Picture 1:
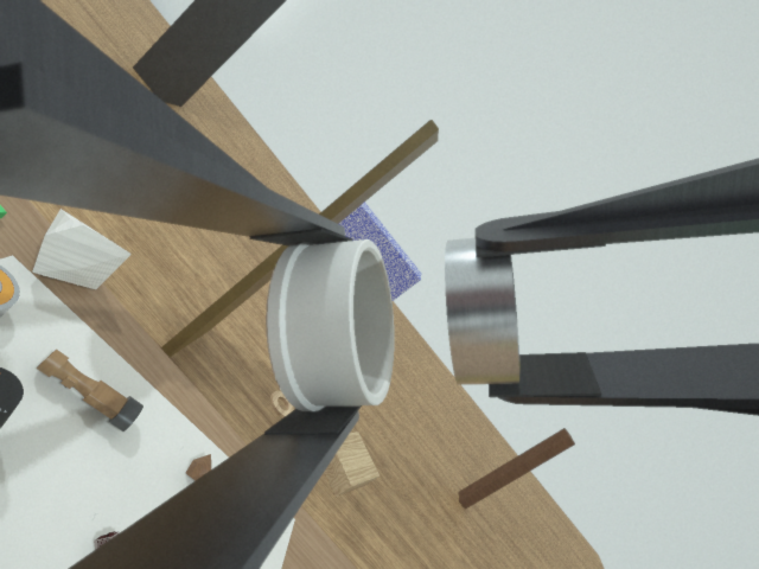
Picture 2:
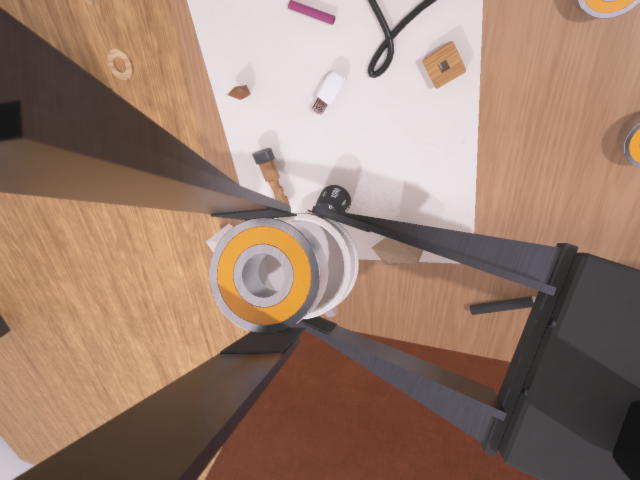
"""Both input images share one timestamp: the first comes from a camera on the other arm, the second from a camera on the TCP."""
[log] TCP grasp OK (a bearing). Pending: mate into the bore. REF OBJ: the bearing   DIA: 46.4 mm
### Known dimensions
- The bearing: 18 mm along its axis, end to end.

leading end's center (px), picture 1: x=454, y=311
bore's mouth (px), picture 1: x=376, y=321
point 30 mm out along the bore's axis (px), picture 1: x=467, y=315
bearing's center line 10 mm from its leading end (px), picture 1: x=485, y=309
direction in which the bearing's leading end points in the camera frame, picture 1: [-0.97, 0.08, 0.24]
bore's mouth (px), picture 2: x=298, y=266
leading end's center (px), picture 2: x=277, y=271
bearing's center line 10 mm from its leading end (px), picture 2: x=269, y=273
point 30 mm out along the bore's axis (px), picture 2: x=280, y=271
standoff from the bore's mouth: 25.5 mm
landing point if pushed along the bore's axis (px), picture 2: x=292, y=266
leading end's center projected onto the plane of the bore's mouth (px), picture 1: x=377, y=316
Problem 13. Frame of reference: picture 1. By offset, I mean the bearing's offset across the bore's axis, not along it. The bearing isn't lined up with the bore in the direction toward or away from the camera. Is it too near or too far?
Too far
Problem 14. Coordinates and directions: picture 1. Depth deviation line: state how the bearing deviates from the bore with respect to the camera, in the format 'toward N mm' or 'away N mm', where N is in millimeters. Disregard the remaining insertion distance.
away 2.4 mm
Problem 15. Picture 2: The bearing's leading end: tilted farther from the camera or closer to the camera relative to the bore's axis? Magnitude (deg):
0°
